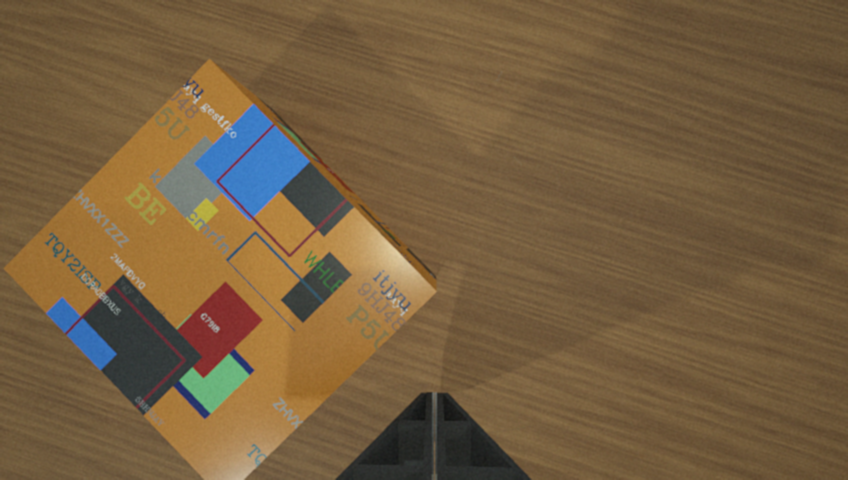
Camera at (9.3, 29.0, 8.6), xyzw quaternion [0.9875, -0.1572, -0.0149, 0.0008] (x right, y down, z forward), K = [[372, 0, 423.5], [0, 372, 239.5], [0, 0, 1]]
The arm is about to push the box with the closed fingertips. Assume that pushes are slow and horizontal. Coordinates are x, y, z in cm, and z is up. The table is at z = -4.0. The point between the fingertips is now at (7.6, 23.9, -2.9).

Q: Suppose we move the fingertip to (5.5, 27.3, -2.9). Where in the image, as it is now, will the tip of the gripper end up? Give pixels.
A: (336, 328)

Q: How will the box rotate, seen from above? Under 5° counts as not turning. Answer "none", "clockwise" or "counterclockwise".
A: none
